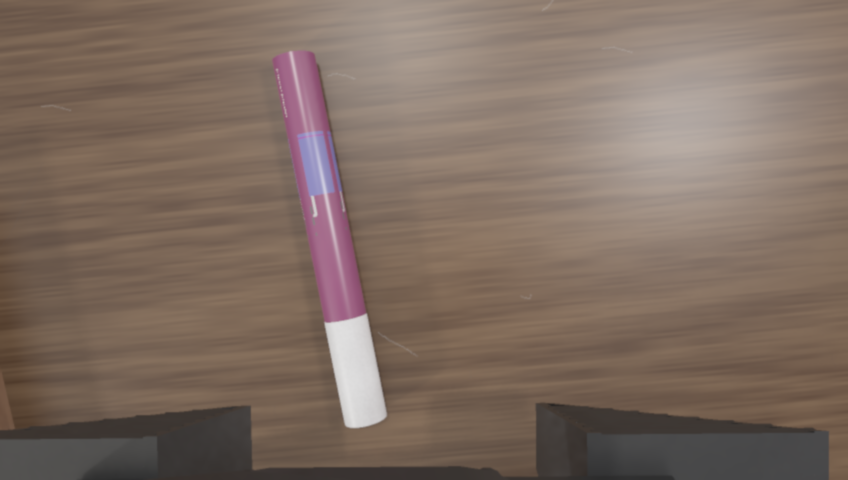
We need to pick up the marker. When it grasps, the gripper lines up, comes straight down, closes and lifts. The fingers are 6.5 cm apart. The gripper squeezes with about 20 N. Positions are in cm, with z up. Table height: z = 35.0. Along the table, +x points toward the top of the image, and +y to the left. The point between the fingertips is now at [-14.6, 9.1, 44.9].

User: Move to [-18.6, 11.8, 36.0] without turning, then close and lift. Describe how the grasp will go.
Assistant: The fingers miss it, and close on air.

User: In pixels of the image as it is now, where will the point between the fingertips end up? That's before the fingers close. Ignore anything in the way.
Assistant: [338, 456]

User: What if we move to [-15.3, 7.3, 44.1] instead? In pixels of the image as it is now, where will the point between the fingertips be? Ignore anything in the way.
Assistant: [471, 452]

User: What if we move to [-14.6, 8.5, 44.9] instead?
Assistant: [420, 437]

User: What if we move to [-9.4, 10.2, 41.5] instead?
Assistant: [364, 211]

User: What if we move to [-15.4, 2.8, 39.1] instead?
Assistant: [597, 397]

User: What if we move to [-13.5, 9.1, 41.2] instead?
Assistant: [401, 353]

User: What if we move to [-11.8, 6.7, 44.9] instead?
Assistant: [501, 317]
